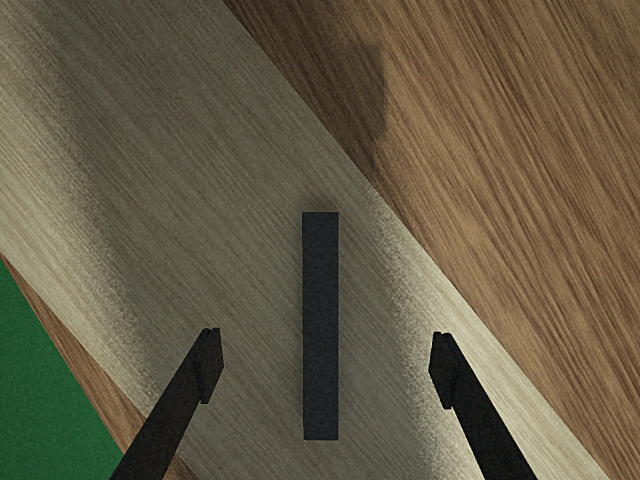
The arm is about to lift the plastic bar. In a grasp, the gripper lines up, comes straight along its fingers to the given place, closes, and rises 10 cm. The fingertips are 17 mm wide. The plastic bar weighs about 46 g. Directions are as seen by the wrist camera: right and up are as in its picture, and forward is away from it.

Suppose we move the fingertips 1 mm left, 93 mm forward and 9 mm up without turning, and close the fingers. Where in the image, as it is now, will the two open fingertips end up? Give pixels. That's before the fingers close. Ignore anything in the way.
(264, 284) and (378, 286)

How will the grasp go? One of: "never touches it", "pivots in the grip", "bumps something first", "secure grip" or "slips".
secure grip
